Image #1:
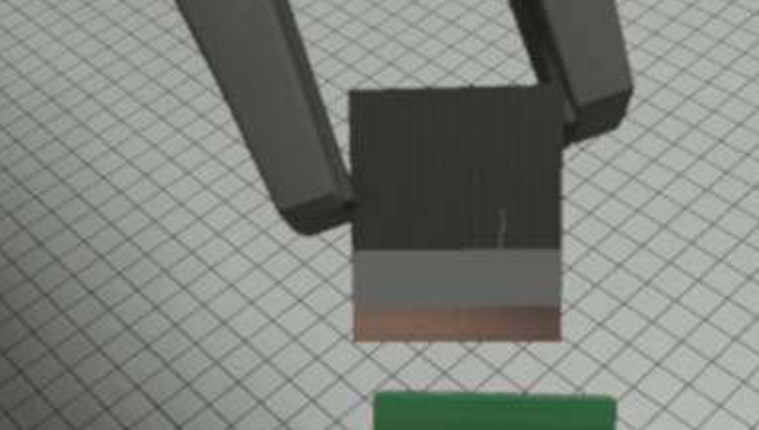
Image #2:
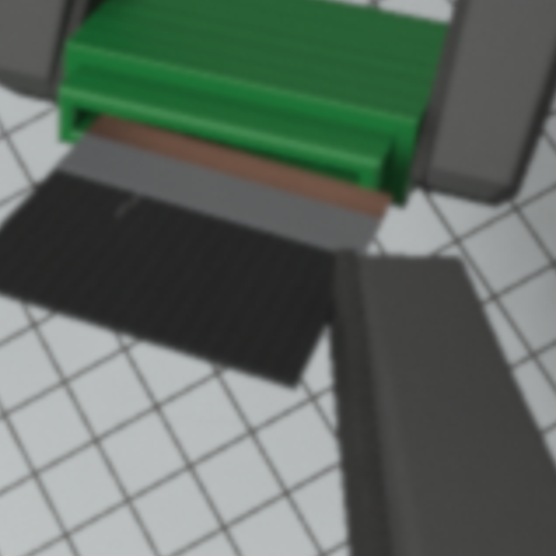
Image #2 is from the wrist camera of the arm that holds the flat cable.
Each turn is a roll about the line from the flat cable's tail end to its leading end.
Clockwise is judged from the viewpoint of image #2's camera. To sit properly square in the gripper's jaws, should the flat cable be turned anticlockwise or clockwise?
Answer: Anticlockwise

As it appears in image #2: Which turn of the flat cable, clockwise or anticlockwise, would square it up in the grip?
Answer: Anticlockwise
